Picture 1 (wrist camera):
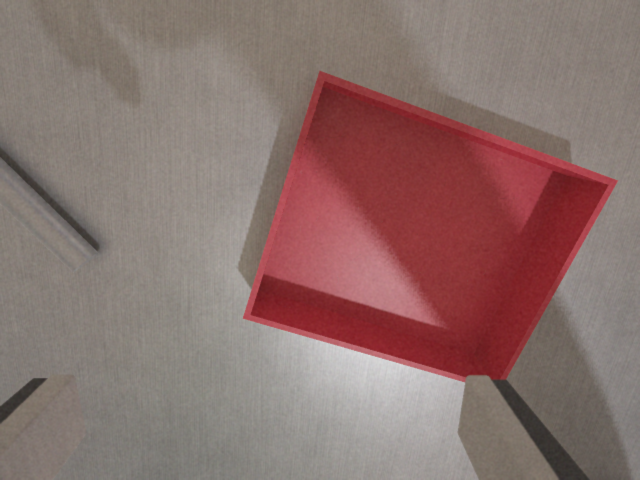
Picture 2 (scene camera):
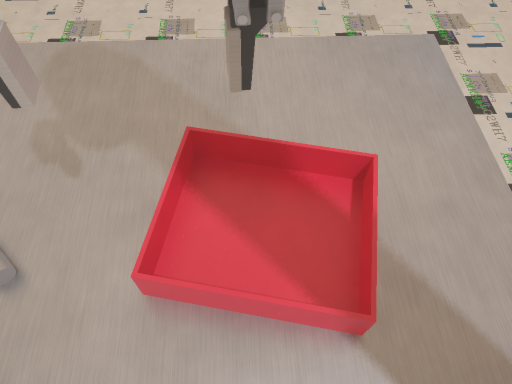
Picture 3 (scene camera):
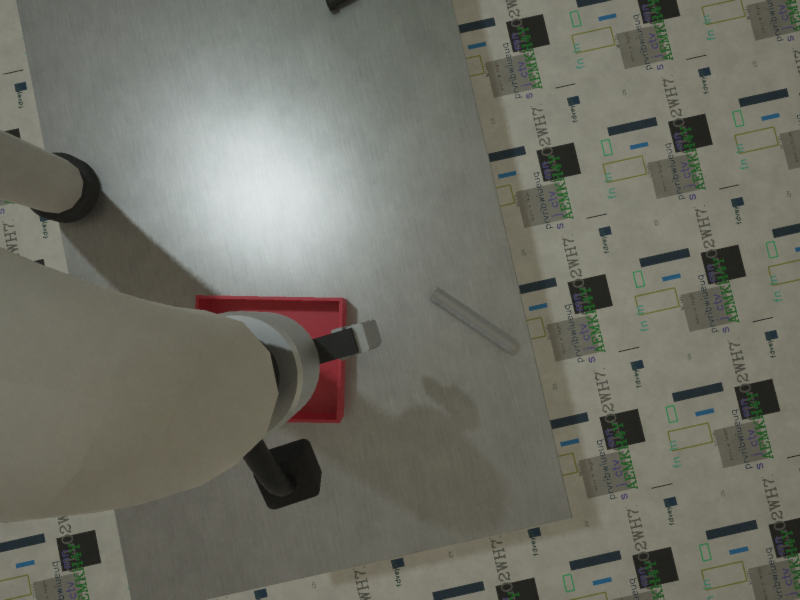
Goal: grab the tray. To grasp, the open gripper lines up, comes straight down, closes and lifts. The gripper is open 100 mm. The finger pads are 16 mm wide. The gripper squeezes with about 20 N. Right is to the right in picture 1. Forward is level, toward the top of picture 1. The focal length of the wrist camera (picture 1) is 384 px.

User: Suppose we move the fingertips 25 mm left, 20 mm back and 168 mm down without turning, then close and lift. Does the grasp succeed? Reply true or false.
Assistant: true

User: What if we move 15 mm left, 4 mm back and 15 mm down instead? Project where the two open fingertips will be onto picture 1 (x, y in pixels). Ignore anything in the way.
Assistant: (62, 381) and (391, 382)

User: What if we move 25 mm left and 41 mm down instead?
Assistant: (79, 325) and (353, 326)

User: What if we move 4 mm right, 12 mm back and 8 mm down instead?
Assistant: (117, 420) and (459, 420)
